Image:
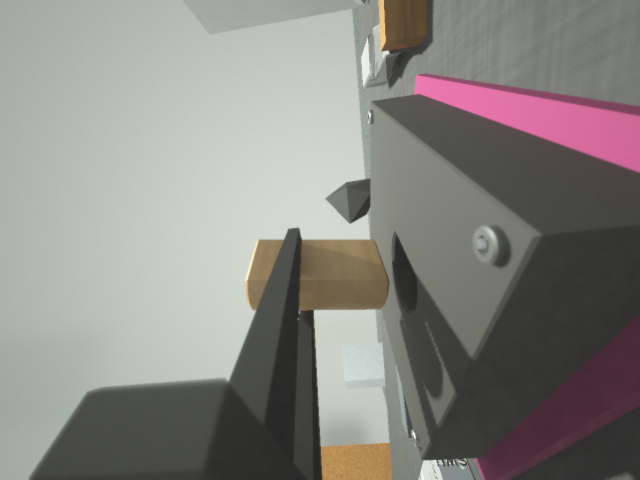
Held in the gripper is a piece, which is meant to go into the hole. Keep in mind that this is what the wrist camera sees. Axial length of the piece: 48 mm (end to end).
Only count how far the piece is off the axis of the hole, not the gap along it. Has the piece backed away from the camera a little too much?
Yes
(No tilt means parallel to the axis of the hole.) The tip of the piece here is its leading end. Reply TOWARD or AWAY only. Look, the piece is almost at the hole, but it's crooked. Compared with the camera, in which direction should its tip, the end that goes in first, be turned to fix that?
TOWARD
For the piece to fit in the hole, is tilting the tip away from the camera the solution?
No
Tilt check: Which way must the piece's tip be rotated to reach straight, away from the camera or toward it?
The tip must be rotated 7° toward the camera.
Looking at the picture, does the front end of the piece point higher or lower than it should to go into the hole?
lower
